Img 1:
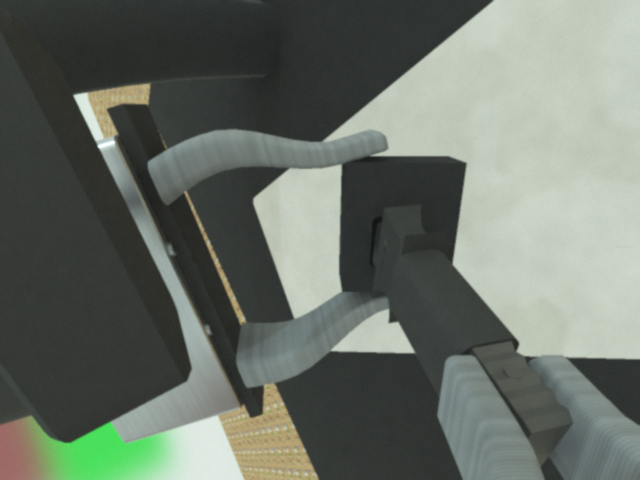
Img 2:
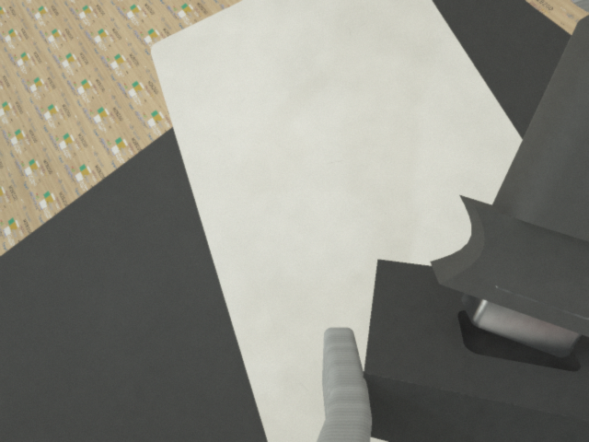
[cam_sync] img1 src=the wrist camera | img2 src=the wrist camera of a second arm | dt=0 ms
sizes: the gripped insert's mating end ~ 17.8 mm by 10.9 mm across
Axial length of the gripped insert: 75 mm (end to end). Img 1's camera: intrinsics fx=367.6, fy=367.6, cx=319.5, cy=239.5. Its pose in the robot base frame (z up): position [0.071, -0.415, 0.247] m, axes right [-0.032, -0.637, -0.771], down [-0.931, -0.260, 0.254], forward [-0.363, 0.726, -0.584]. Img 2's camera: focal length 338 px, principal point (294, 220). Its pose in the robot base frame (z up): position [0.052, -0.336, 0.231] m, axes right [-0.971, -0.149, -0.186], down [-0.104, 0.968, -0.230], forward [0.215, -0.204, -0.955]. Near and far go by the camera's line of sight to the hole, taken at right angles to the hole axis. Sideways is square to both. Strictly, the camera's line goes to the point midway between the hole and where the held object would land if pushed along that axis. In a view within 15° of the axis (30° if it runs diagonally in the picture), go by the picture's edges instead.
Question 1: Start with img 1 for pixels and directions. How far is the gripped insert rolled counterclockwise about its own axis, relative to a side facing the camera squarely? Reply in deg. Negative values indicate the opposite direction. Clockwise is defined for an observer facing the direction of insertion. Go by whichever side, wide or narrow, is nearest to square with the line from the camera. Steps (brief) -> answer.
Across its tip, its midline runs from (374, 242) to (401, 239)
Square to the camera, that would run from (376, 249) to (400, 233)
So it's rolled about 35° clockwise
Answer: -35
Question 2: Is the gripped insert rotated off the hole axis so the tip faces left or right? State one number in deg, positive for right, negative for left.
-3
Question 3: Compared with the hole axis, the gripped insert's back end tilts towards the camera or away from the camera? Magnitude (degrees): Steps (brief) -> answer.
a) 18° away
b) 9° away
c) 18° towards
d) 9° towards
Tip at (388, 241)
30 mm back along its center line: (427, 298)
If it were straight, that would be at (409, 278)
The difference has a component of 29.2 px away from the camera
At about 3.06 px/mm, that's 29.2 / 3.06 = 9.5 mm
Its back end leans asin(9.5 / 30) = 18° that way, so its tip points towards the camera
Answer: a
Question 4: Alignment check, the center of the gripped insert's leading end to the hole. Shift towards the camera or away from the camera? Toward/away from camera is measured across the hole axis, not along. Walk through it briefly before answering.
Img 1: tip at (388, 241), hole at (389, 243)
Img 2: tip at (508, 327), hole at (513, 337)
Let g be the gap along the axis, d the offset away from img 1's camera, and s the offset to the right in img 1
s ≈ 0.0 mm
In img 1 it looks -0.7 mm out along the axis: 0.4 g + 0.92 d = -0.7
In img 2 it looks 1.4 mm out along the axis: 0.79 g + 0.5 d + 0.35 s = 1.4
Solving: g = 3.1 mm, d = -2.1 mm
Answer: away
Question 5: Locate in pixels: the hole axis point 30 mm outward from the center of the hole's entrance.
(409, 279)
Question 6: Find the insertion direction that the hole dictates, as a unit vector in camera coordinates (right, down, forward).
[-0.02, -0.34, 0.94]
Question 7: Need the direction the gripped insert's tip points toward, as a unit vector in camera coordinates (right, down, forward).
[-0.23, -0.55, 0.80]
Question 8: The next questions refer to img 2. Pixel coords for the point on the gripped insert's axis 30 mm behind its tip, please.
(584, 188)
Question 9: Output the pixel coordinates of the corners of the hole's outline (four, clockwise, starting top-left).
(456, 308), (556, 324), (585, 374), (465, 352)
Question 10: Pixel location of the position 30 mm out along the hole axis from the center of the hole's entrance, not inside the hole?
(558, 204)
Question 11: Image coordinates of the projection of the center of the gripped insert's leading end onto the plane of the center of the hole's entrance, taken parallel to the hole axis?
(504, 339)
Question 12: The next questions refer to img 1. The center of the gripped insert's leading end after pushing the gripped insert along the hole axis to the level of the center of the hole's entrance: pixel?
(386, 238)
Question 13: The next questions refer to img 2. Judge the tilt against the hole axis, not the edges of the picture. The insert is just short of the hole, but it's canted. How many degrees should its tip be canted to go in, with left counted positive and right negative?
-8°
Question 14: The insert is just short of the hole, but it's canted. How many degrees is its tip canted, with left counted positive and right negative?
+8°
